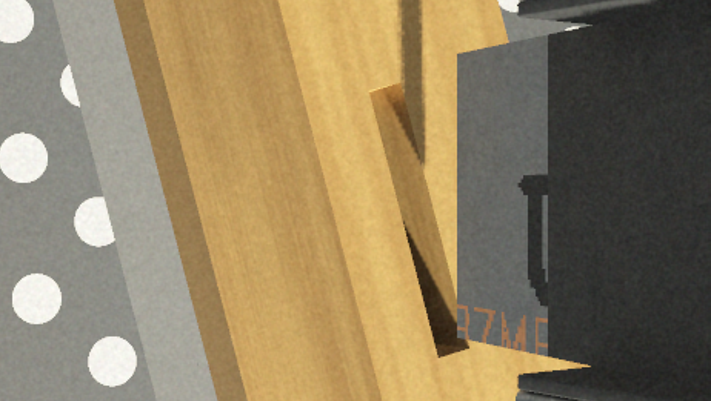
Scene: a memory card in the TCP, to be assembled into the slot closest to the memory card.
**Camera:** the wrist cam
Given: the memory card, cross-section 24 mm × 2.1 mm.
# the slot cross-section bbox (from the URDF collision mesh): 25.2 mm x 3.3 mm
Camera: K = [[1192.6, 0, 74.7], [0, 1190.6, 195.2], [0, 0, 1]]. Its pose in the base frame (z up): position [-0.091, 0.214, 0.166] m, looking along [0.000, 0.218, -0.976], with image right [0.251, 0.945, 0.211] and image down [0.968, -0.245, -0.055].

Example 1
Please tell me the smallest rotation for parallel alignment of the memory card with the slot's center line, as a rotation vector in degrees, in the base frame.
[1, -3, 0]
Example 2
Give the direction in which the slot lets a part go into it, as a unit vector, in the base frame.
[0.00, 0.00, -1.00]
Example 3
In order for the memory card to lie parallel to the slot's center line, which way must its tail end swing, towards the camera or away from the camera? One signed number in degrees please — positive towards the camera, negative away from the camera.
+1
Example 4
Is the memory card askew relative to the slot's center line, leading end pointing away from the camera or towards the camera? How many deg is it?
Towards, 1°
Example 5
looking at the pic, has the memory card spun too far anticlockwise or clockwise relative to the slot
clockwise
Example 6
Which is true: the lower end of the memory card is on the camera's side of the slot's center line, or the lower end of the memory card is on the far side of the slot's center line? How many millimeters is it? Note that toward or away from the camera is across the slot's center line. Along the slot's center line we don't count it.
0 mm
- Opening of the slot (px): (419, 219)
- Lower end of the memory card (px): (466, 195)
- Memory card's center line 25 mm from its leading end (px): (681, 195)
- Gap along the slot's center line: 8 mm
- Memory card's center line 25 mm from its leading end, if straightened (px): (672, 174)
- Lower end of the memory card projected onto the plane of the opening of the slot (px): (420, 200)
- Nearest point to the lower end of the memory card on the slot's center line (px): (465, 216)
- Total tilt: 3°
